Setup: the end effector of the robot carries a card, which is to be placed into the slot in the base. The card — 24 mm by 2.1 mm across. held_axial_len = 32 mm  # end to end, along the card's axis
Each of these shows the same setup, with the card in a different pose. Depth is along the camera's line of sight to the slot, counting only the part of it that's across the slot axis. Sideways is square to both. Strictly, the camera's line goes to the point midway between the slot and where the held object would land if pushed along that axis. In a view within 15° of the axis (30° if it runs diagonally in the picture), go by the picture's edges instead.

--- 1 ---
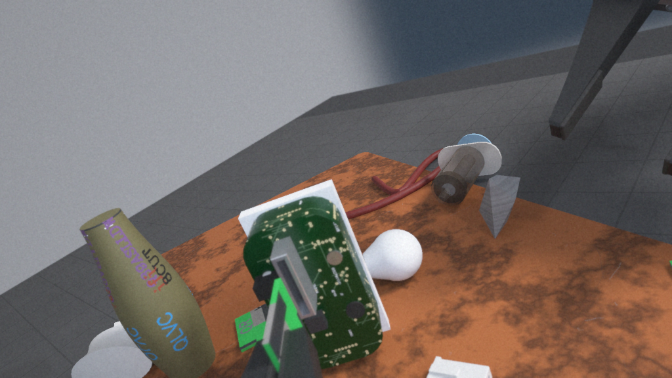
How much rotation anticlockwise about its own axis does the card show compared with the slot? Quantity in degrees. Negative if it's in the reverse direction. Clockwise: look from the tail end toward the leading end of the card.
0

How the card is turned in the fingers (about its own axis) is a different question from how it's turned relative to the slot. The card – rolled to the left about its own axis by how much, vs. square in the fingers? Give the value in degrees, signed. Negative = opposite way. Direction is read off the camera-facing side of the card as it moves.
0

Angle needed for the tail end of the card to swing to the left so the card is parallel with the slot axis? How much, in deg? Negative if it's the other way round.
0

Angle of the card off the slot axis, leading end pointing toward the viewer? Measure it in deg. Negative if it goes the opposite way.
0

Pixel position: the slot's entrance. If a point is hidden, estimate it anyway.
(293, 288)

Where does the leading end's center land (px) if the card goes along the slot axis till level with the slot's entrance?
(293, 288)

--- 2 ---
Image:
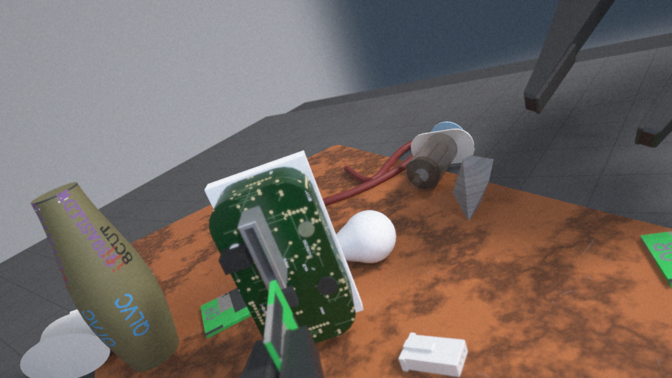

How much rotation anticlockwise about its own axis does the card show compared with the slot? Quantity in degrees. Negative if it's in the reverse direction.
2

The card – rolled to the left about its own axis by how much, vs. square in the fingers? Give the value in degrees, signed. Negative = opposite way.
0

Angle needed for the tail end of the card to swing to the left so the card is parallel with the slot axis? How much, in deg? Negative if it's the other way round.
0

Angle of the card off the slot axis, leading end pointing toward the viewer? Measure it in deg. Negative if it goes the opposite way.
-1

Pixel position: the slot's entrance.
(262, 259)

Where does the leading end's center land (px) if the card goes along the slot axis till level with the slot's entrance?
(287, 295)

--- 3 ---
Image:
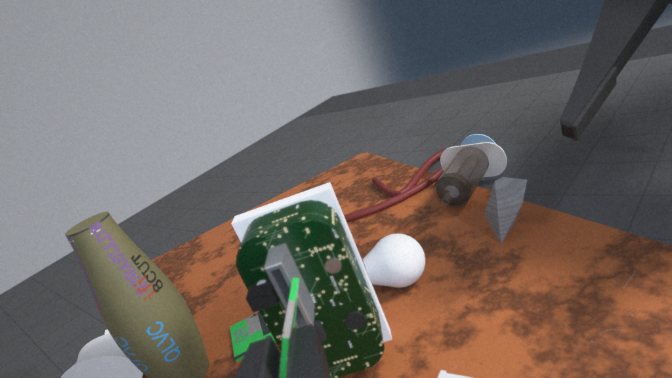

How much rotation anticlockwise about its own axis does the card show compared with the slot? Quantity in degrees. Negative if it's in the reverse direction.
-26

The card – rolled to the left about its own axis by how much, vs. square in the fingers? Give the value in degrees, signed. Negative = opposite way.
-26

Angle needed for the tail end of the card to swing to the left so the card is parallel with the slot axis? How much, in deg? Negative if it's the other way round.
-1

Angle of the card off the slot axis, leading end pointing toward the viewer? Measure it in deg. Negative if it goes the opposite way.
-3

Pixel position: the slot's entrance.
(289, 298)

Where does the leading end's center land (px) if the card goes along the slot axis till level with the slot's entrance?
(293, 306)

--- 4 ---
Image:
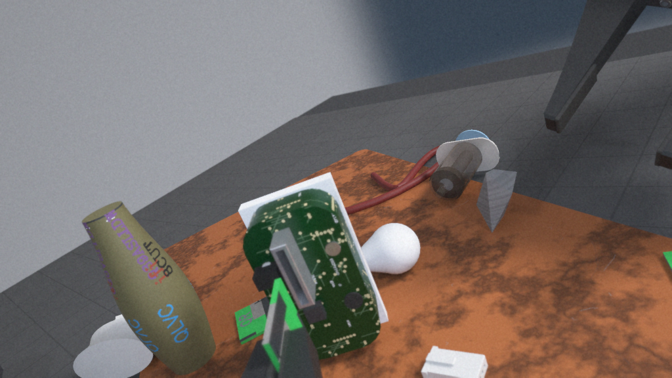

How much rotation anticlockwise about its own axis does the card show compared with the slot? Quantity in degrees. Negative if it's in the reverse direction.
0

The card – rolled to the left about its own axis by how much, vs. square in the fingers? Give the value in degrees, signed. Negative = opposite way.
0

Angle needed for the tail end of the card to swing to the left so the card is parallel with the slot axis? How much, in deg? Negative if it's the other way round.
0

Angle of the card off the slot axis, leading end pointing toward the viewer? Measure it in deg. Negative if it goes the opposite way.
0

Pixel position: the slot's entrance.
(292, 278)

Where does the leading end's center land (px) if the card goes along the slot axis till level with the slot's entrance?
(294, 282)

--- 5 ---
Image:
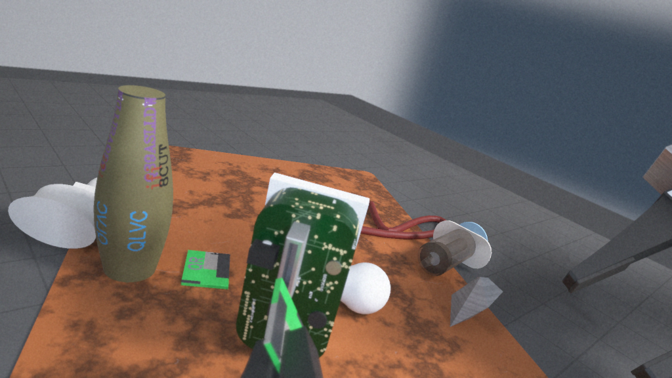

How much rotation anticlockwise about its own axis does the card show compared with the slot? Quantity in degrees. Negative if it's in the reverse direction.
32

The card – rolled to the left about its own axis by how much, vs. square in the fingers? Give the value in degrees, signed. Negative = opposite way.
-2

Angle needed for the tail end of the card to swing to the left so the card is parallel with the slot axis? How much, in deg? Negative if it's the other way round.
8

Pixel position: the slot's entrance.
(287, 272)

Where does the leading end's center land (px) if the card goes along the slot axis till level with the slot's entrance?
(298, 287)

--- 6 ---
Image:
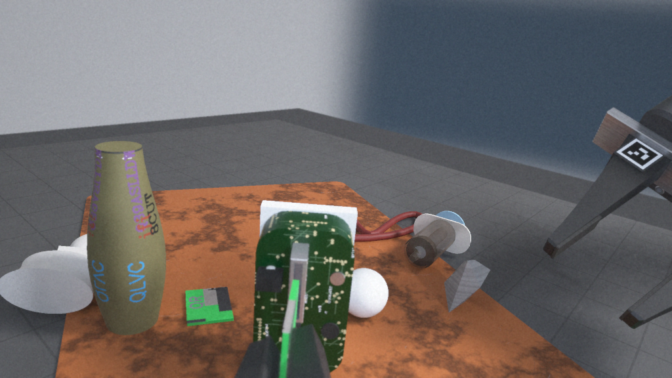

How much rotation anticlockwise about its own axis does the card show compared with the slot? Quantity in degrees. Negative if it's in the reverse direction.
0

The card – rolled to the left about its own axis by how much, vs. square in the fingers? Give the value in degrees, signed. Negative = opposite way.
-26

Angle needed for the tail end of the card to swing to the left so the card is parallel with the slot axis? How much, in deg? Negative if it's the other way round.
-2

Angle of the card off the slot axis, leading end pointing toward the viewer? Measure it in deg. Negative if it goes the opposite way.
-4

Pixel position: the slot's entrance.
(296, 292)

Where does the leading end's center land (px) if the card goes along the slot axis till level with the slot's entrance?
(296, 285)

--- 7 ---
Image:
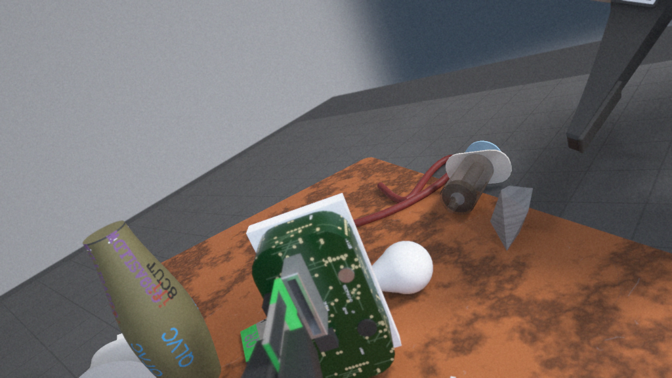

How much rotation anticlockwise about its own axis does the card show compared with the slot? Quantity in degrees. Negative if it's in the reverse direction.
0

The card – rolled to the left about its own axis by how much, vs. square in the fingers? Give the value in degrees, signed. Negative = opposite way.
0

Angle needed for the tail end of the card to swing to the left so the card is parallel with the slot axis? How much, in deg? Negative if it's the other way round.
0

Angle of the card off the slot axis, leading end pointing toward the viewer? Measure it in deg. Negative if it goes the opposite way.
0

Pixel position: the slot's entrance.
(304, 307)

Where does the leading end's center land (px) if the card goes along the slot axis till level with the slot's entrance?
(292, 300)

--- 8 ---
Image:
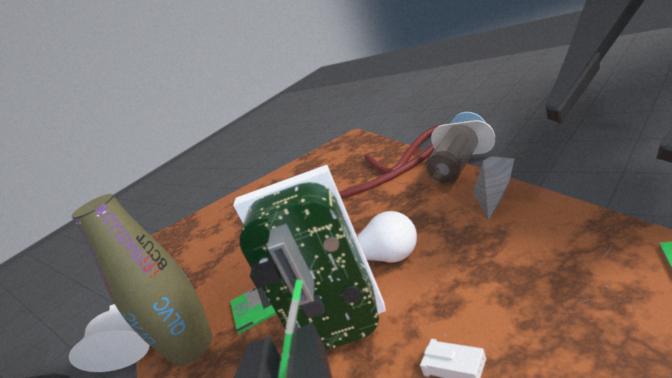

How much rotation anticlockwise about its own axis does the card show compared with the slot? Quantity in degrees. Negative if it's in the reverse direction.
-30

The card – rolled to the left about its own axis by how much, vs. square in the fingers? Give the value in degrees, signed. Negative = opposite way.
-30

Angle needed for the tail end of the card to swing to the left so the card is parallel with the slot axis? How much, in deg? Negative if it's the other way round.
-4

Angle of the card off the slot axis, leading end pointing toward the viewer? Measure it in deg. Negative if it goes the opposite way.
-10

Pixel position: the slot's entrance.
(291, 276)

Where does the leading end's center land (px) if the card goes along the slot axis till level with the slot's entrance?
(296, 286)
